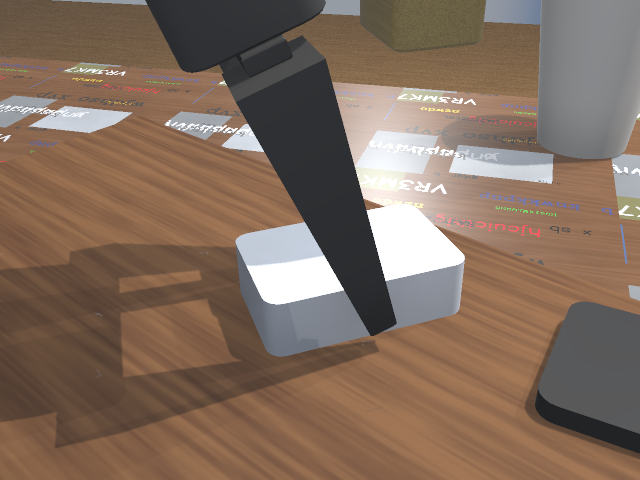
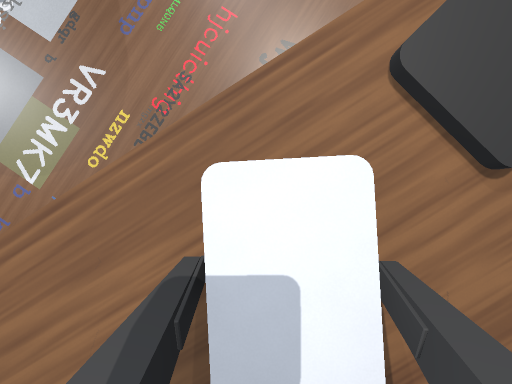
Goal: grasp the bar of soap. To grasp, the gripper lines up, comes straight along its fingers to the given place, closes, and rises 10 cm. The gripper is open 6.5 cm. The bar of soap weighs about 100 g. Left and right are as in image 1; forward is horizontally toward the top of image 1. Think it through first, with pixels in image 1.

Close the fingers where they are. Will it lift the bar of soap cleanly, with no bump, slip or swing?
Open fingertips: [332, 241] and [378, 321]
Their height above the table: 1.0 cm
Way in: clear.
The fingers overlap it by 1.9 cm from their tips.
Width at the pads: 5.7 cm
Once gripped, the pads press on it head-on.
Weight: about 100 g
Center of mass: [347, 273]
The pads can hold that.
Answer: Yes.
